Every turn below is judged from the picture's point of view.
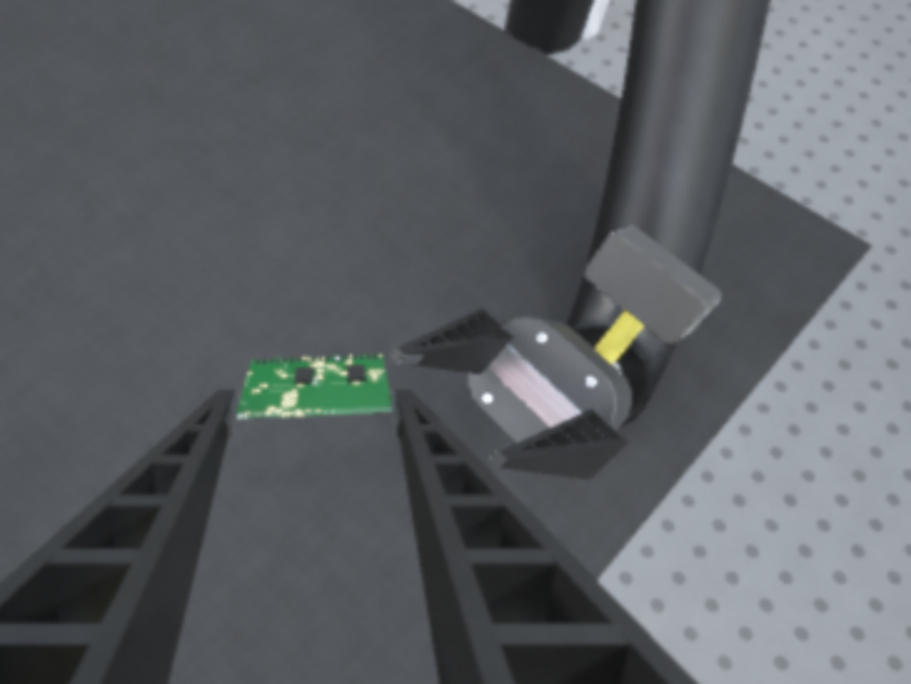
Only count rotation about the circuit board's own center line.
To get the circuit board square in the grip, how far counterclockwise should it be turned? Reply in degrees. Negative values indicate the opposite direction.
-3
